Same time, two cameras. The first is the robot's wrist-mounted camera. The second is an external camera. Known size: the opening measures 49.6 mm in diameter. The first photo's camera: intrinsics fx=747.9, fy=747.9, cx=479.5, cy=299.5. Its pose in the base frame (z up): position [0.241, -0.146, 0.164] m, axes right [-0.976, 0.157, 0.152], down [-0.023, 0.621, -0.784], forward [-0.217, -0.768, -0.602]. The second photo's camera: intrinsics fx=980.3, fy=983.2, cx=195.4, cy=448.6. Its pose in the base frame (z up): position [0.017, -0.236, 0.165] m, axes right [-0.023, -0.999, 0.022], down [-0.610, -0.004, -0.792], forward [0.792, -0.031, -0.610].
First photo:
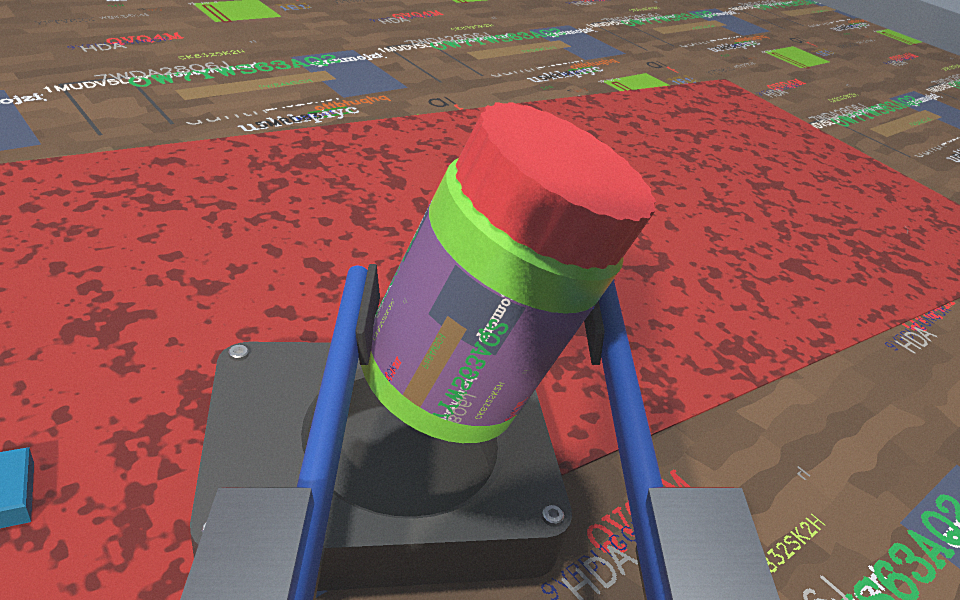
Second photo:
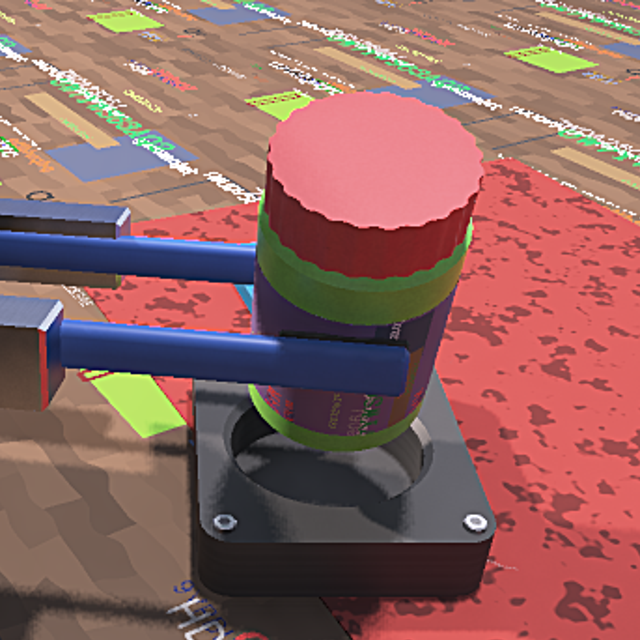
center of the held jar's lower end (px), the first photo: [437, 380]
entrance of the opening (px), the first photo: [406, 432]
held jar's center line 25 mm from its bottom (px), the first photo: [481, 307]
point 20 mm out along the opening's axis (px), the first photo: [413, 377]
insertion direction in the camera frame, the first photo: [-0.15, 0.78, 0.60]
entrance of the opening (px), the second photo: [327, 438]
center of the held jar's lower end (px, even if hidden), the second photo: [334, 385]
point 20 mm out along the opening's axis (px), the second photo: [336, 372]
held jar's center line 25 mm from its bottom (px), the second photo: [347, 312]
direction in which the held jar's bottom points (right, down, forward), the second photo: [0.00, 0.58, 0.81]
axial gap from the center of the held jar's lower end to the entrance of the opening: 0.0200 m
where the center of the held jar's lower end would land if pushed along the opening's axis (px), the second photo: [326, 452]
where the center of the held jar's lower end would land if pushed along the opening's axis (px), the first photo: [428, 435]
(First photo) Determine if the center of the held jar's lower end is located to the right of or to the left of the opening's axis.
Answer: right
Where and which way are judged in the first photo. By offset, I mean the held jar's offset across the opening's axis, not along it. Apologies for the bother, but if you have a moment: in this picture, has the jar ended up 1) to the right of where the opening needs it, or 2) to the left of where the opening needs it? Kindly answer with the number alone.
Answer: 1
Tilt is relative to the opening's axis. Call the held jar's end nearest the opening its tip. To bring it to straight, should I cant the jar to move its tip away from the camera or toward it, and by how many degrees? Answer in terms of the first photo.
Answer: Tip away from the camera, 2°
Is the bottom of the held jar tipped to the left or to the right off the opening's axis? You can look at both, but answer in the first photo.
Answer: left
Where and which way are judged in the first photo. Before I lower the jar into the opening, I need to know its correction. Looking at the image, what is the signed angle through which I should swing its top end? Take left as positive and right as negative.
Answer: 17°
